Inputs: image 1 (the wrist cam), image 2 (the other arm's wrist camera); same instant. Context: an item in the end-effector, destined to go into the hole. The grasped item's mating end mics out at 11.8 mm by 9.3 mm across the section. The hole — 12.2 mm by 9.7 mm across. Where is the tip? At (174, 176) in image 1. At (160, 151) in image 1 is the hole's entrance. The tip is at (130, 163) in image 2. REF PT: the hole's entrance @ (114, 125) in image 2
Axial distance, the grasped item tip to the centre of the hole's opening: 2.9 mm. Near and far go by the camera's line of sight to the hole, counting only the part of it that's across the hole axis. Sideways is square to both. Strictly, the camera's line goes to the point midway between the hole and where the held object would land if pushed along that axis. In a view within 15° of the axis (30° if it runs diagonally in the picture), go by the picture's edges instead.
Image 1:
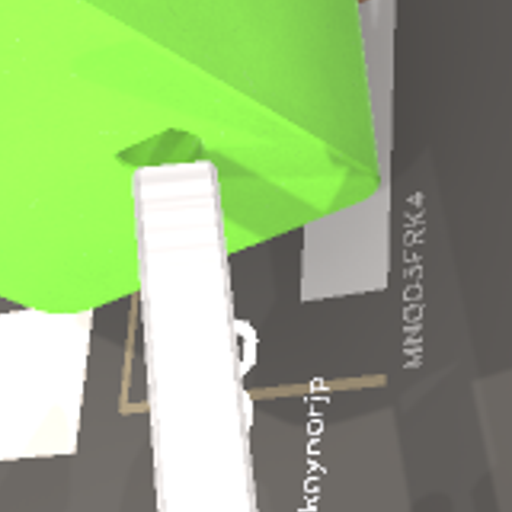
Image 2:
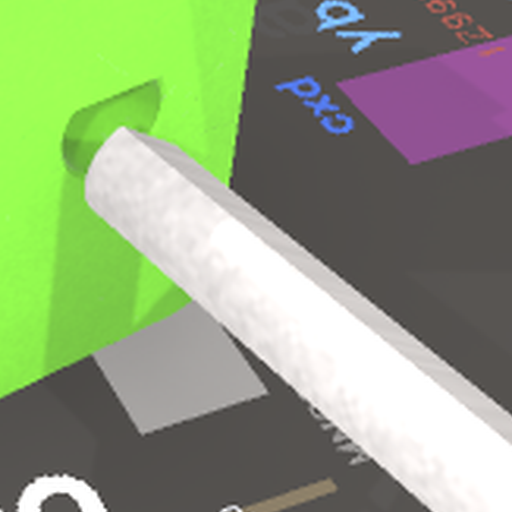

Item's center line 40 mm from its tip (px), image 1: (202, 463)
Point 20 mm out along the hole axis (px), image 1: (164, 287)
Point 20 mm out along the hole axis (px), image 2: (245, 246)
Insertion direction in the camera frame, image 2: [-0.51, -0.53, 0.68]
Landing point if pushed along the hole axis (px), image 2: (113, 147)
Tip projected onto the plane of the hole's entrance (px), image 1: (174, 158)
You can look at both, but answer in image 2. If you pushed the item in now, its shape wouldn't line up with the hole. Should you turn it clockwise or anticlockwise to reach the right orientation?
Turn it anticlockwise.
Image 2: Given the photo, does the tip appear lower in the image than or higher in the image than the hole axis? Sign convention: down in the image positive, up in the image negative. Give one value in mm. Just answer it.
+1.7
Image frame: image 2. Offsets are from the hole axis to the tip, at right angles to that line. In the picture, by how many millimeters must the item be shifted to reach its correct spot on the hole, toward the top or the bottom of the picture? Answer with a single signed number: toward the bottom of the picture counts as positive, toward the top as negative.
-1.7 mm
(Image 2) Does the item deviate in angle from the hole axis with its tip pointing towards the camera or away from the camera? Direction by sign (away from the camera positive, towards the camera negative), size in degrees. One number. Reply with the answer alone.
-2
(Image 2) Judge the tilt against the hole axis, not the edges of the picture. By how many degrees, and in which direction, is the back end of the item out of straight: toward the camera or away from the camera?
2°, away from the camera
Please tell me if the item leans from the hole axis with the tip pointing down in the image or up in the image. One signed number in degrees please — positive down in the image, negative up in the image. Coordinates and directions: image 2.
+3
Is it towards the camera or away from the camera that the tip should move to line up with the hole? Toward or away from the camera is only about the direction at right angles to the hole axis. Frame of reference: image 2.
Towards
